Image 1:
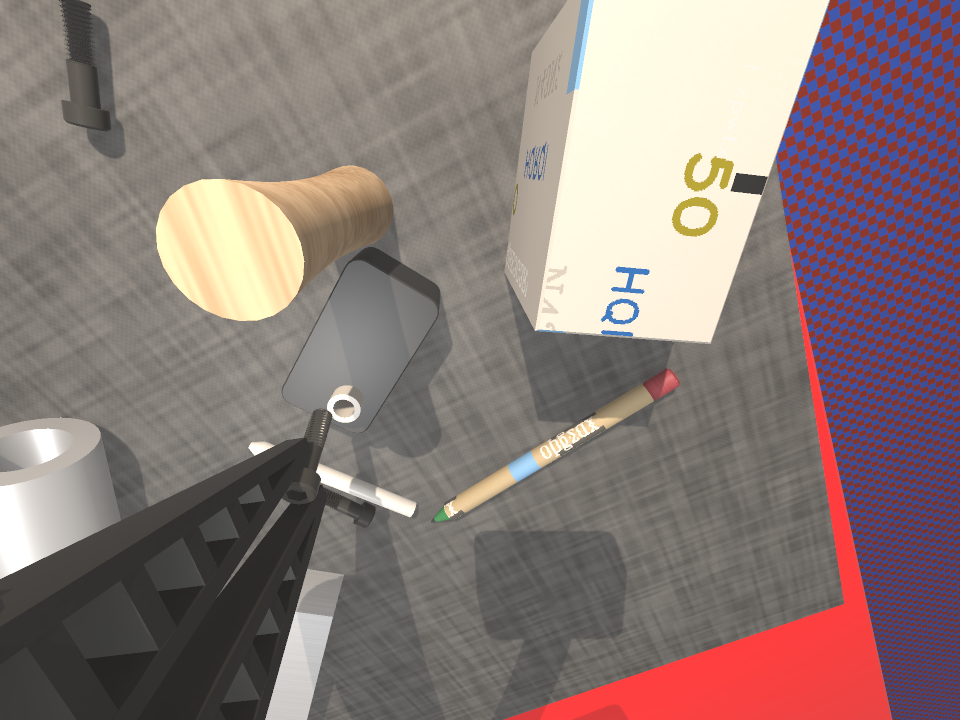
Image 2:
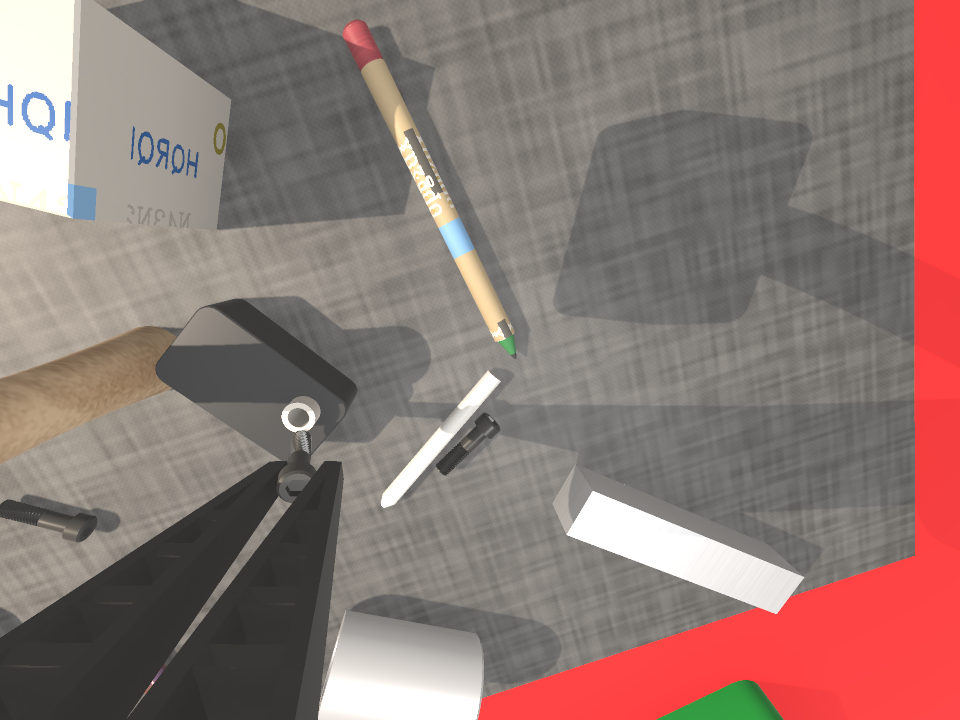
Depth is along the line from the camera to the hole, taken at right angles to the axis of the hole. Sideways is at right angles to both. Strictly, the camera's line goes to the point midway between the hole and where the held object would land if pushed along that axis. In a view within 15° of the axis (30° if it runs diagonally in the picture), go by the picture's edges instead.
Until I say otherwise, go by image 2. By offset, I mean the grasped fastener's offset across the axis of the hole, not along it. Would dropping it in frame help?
No
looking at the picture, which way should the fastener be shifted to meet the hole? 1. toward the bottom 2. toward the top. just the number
2
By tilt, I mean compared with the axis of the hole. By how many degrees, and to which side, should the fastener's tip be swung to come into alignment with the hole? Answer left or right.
14 degrees, right
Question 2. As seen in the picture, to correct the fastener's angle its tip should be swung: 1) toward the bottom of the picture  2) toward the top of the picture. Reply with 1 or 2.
1
